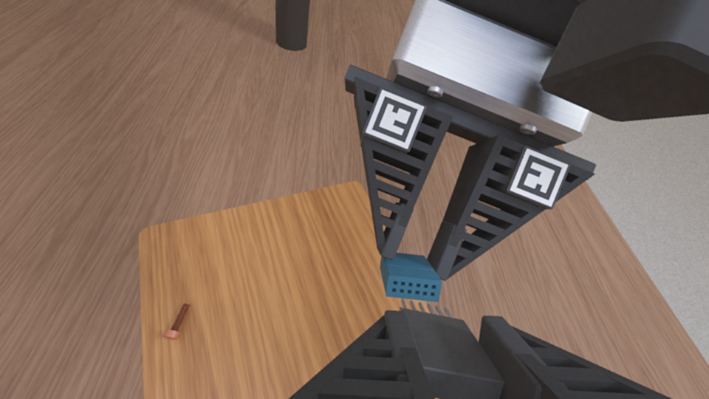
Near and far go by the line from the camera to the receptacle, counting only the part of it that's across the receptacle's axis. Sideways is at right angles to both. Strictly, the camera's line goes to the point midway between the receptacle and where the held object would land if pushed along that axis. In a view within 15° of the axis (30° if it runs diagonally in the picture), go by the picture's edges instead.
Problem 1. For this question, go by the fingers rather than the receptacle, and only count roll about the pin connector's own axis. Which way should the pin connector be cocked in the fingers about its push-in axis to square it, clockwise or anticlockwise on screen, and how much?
anticlockwise, 9°

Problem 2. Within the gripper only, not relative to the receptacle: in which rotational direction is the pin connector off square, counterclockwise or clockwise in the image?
Clockwise

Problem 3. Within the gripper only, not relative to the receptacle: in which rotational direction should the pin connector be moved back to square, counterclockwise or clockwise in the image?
Counterclockwise

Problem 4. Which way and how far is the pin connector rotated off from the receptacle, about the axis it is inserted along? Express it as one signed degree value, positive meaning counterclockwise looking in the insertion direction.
-5°

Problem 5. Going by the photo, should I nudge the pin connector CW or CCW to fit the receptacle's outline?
Nudge it 5° CCW.
